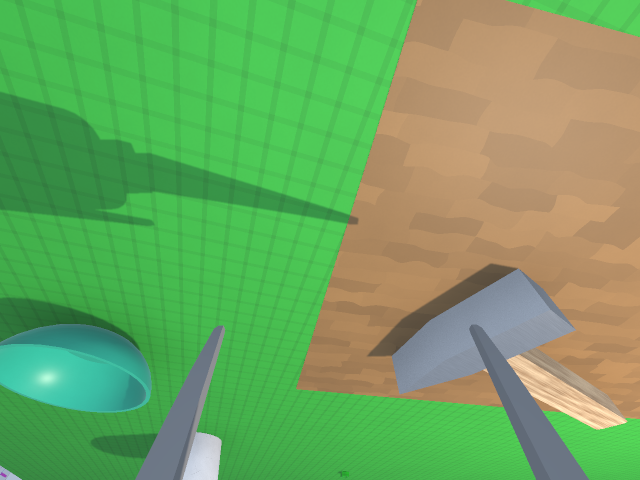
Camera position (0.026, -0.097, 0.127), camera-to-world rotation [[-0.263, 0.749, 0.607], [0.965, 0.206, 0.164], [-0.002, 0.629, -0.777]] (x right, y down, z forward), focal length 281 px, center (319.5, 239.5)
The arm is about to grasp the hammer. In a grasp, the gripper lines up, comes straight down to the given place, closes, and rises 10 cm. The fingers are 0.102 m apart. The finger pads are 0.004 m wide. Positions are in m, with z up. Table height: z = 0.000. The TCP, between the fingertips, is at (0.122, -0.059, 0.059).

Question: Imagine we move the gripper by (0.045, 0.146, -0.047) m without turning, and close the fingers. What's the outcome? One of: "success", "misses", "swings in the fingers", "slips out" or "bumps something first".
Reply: bumps something first

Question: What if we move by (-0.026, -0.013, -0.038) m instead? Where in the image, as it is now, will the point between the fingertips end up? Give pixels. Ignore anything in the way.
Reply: (332, 219)

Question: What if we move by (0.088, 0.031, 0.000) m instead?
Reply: (349, 414)

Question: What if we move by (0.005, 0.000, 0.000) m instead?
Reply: (343, 333)

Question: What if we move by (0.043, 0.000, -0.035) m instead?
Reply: (320, 316)
